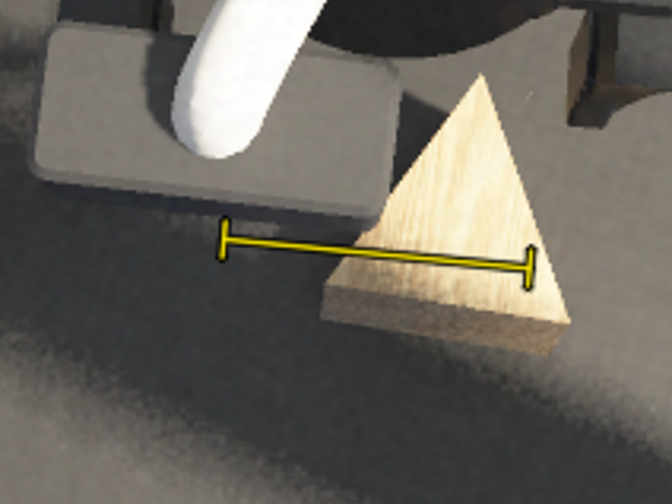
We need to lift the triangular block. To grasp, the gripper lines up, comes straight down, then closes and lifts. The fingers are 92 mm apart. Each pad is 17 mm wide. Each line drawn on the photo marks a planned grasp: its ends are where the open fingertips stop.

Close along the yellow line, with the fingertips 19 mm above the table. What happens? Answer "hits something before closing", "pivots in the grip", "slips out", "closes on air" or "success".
hits something before closing
